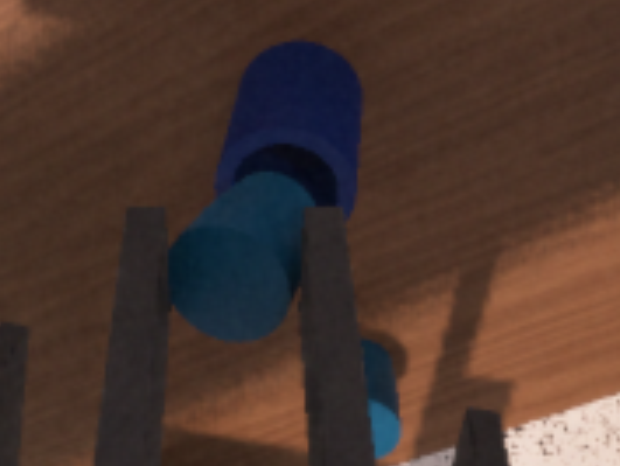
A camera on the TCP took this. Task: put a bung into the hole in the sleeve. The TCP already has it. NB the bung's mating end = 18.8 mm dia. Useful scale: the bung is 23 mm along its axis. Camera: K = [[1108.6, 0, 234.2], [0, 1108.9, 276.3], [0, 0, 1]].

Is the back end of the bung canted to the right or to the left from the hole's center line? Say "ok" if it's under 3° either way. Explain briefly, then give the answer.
Leading end at [272, 214]
20 mm back along its center line: [232, 274]
If it were straight, that would be at [259, 287]
The difference has a component of 29.0 px to the left
At about 6.67 px/mm, that's 29.0 / 6.67 = 4.3 mm
Its back end leans asin(4.3 / 20) = 12° that way, so its leading end points to the right
Final answer: left
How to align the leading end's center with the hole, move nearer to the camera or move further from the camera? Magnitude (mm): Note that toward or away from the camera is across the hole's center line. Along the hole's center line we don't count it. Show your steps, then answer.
Leading end at [272, 214], hole at [284, 190]
Gap along the axis ≈ 16.3 mm
Pushed straight in, it lands at [281, 163]
Its miss has a component of 26.0 px nearer to the camera
Scale that way ≈ 4.82 px/mm
Offset = 26.0 / 4.82 = 5.4 mm
Final answer: further, 5.4 mm
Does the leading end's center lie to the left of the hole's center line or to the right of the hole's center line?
left
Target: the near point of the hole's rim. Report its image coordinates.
[292, 144]
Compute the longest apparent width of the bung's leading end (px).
93 px
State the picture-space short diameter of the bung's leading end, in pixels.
78 px
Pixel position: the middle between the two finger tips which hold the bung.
[234, 258]
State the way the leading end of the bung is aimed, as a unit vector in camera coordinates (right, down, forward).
[0.33, -0.50, 0.80]
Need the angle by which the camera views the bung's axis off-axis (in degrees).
33°
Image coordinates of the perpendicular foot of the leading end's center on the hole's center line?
[276, 242]
